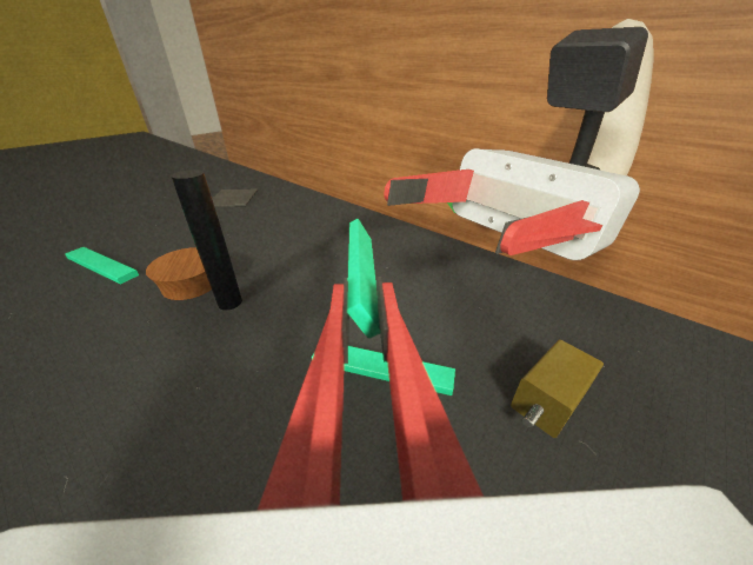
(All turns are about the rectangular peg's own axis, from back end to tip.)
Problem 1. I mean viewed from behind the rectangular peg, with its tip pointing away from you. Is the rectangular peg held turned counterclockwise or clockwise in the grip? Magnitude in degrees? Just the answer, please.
counterclockwise, 30 deg
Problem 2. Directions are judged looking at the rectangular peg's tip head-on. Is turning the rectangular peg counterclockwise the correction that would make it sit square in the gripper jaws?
yes
